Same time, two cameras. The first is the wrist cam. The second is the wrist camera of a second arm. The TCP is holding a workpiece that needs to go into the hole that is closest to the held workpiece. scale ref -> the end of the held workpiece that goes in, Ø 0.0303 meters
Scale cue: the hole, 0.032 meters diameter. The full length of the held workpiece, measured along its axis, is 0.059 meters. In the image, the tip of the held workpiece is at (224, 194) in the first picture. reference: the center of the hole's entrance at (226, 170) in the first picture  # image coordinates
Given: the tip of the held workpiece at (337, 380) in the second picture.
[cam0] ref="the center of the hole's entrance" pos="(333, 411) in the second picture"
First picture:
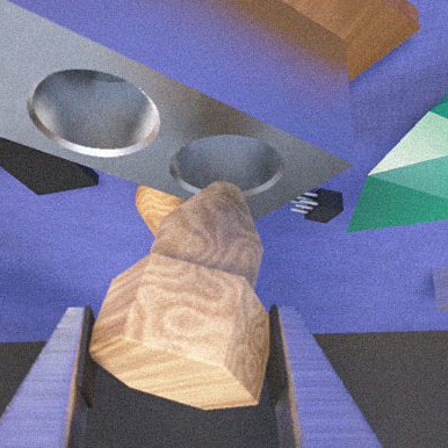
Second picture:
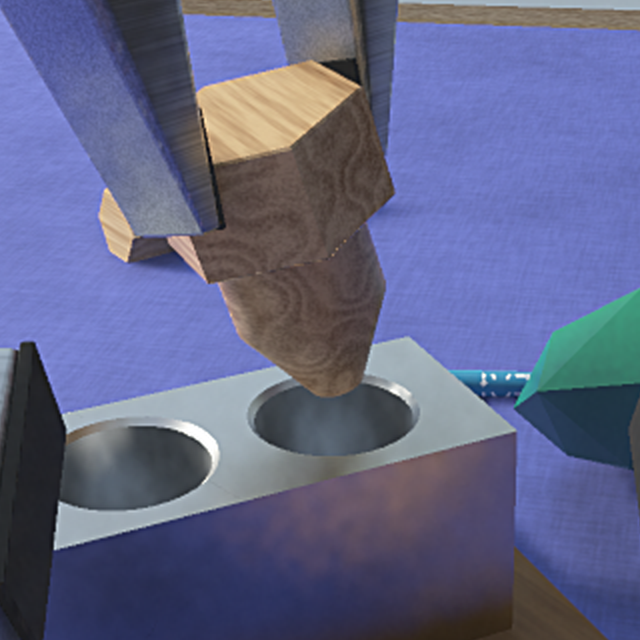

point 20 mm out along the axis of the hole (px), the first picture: (224, 229)
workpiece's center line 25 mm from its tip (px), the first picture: (204, 262)
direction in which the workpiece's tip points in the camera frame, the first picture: [0.28, -0.84, 0.46]
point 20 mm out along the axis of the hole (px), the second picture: (330, 321)
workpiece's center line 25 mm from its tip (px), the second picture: (300, 274)
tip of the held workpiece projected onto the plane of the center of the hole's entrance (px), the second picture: (338, 413)
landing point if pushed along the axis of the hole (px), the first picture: (225, 172)

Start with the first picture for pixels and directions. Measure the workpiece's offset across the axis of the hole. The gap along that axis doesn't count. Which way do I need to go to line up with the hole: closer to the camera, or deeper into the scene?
Closer to the camera.

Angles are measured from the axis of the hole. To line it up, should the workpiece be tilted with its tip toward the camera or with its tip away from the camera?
Tilt it 10° with its tip toward the camera.

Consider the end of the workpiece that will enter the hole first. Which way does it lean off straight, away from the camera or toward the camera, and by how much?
Away from the camera, 10°

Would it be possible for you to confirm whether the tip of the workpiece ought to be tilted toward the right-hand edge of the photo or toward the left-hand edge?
It ought to be tilted toward the left-hand edge.

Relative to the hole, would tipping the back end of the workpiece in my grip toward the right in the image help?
Yes

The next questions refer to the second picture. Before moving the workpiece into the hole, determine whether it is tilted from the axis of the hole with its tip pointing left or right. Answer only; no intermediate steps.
right
